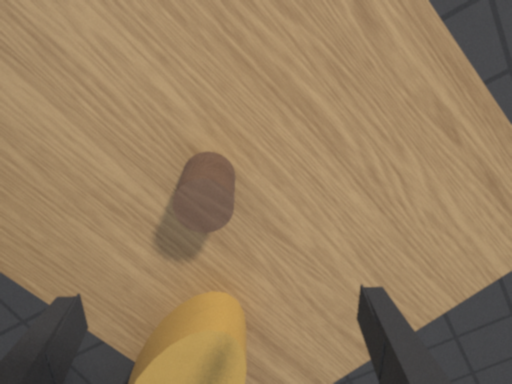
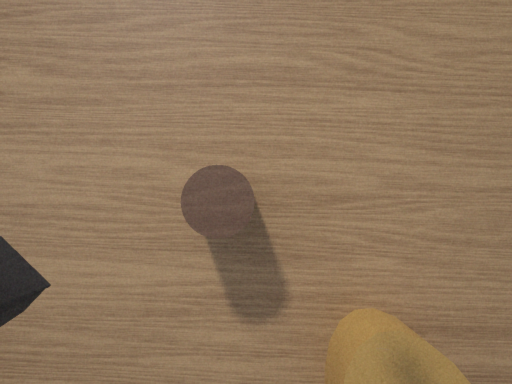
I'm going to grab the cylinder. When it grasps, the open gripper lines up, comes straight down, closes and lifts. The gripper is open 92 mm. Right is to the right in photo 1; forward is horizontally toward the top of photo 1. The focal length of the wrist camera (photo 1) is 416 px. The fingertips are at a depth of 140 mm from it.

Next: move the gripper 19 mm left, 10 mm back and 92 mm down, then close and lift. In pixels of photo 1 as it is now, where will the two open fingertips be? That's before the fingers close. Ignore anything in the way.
[111, 209] and [280, 205]

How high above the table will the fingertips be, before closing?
48 mm

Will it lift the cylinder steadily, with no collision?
No.
